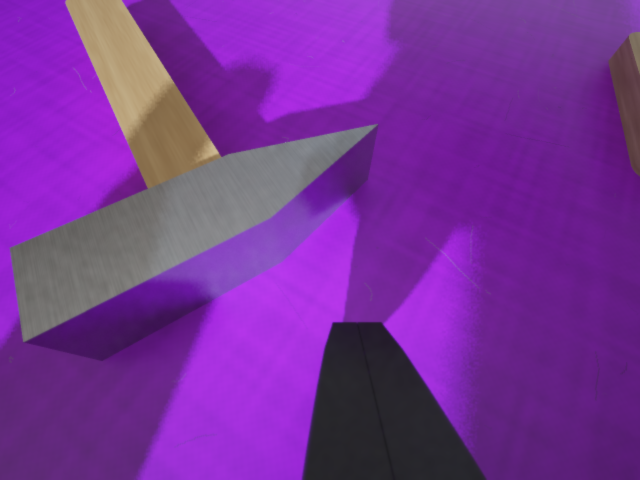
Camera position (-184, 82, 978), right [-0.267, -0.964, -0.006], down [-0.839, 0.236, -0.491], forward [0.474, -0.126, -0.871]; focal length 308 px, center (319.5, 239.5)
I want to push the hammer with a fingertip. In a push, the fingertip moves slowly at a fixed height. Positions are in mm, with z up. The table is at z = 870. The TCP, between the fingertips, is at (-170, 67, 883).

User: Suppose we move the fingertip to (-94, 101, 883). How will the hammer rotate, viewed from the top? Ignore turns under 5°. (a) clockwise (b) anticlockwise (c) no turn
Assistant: b
